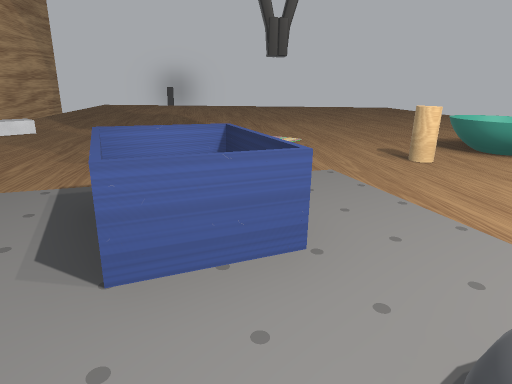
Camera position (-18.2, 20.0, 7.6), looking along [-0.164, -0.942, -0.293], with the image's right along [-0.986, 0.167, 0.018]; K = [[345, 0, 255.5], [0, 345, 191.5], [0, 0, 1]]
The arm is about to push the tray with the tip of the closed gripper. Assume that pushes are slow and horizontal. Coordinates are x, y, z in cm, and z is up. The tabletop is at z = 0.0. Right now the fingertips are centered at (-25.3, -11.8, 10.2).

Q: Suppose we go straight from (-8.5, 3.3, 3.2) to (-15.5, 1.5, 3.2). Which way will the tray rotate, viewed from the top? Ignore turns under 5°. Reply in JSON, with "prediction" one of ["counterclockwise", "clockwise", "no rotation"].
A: {"prediction": "no rotation"}
